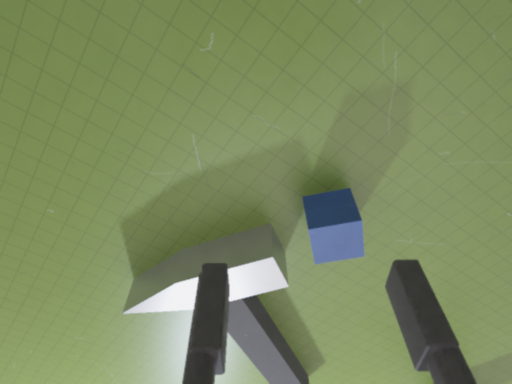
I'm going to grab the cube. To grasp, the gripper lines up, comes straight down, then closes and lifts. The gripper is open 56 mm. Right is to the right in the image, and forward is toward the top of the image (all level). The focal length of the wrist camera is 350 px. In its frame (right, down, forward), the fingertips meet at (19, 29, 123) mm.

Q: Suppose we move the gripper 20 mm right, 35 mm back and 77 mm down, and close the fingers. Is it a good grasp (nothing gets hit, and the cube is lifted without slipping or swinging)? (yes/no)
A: yes

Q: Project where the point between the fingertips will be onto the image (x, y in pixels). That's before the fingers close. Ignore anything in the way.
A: (320, 209)
